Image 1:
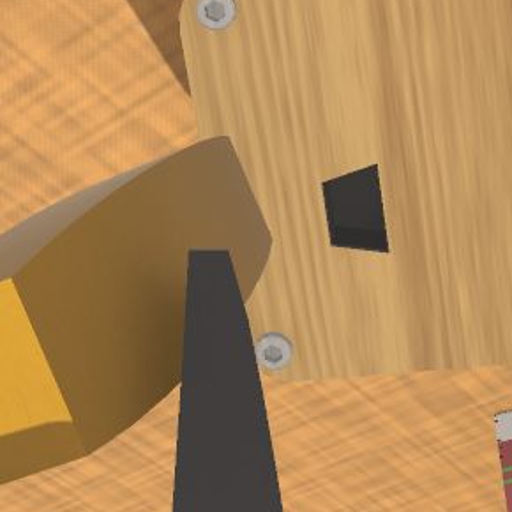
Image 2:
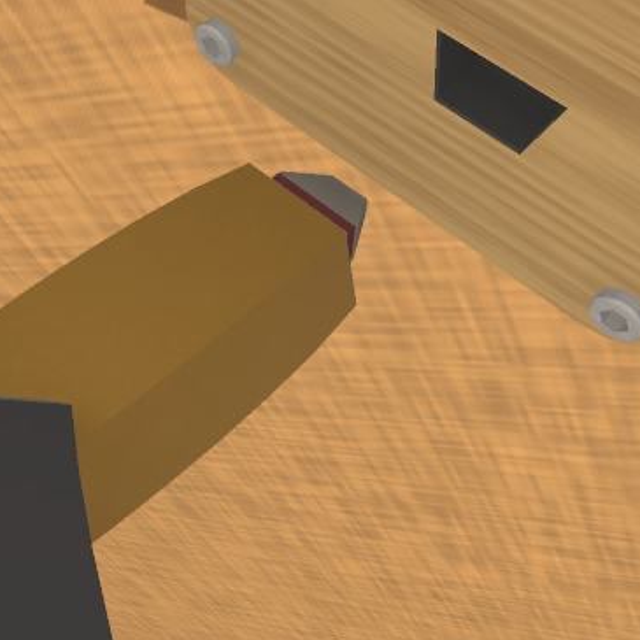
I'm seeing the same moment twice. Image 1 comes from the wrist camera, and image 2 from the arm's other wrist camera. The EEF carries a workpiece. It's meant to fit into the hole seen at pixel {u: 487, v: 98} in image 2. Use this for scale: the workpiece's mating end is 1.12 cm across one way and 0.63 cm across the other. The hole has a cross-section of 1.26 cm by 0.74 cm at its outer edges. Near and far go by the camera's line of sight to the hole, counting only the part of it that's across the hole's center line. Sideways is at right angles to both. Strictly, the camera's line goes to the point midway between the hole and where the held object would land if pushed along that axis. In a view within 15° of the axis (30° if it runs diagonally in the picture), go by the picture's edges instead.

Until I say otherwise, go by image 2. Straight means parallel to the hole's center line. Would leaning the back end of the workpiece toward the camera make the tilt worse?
No
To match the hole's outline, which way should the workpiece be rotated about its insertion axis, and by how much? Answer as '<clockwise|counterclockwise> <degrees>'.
clockwise 16
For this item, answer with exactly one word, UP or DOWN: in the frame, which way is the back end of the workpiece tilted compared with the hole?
UP
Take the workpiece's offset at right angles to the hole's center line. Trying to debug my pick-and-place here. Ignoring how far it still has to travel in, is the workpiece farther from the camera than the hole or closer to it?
Farther
